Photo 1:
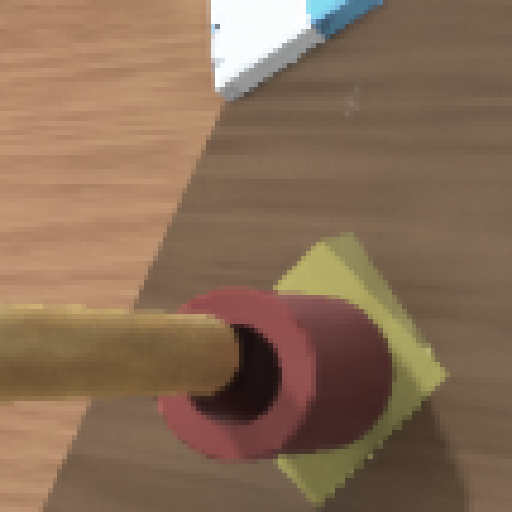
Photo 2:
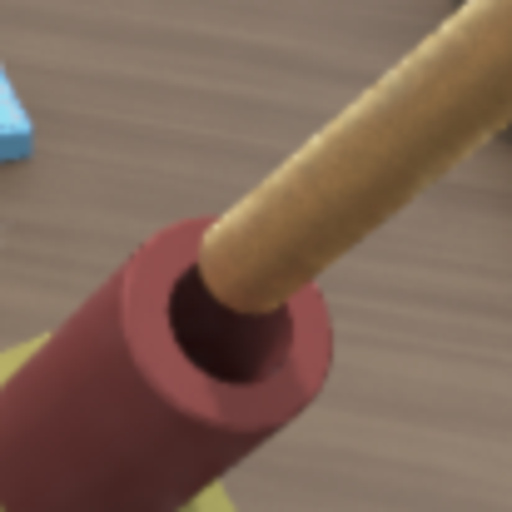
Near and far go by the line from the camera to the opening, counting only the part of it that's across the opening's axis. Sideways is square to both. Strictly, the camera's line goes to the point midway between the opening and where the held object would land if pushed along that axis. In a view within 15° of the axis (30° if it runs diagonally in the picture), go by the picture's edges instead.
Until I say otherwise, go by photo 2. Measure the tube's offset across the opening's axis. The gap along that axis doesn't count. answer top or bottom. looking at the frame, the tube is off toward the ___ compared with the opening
top

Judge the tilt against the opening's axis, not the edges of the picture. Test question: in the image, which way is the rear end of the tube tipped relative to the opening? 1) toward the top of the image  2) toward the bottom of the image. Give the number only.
2

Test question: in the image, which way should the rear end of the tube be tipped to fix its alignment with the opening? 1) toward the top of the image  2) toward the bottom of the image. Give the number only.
1
